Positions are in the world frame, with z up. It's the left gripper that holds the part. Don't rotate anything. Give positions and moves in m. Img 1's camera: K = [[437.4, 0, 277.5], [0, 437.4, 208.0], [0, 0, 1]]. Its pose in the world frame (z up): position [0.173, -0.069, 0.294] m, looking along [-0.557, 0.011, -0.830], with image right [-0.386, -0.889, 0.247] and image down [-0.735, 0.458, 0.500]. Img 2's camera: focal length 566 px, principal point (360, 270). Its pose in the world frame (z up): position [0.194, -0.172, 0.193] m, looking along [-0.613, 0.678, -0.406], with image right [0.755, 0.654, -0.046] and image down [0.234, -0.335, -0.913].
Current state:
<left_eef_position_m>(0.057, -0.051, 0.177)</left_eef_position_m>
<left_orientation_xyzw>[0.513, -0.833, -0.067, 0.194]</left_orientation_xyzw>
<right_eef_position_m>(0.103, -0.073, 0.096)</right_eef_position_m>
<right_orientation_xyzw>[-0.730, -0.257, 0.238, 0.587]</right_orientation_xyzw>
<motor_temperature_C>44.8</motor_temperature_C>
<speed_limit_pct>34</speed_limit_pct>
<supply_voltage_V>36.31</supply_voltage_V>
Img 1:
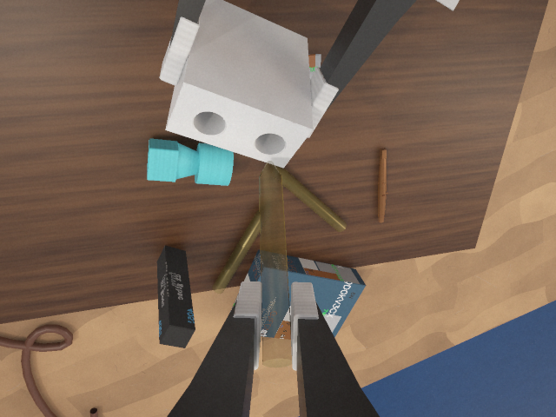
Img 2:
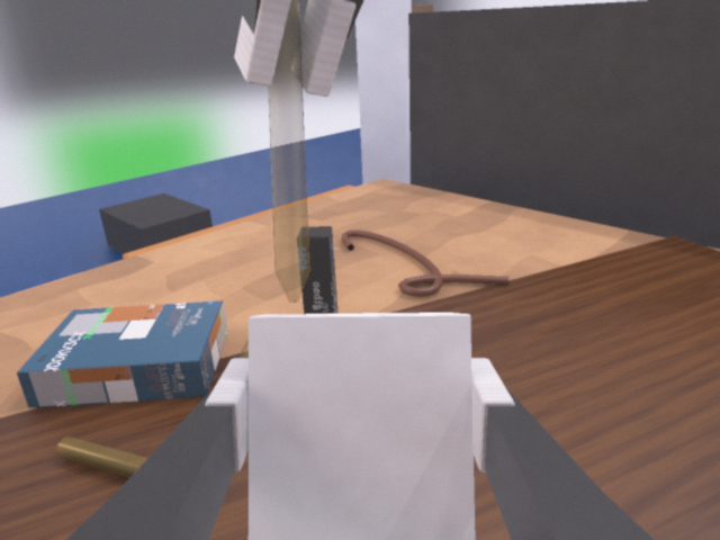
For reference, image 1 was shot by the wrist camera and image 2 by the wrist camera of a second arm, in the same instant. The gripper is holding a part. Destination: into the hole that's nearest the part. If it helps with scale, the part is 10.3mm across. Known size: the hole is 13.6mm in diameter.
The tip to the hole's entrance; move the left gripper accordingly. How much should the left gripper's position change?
(0.008, -0.004, 0.000)
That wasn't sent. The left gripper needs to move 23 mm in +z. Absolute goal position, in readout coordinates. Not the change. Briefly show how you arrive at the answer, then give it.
Now at (0.057, -0.051, 0.177)
Move by (0.000, 0.000, 0.023)
x: 0.057 + 0.000 = 0.057
y: -0.051 + 0.000 = -0.051
z: 0.177 + 0.023 = 0.200
So: (0.057, -0.051, 0.200)
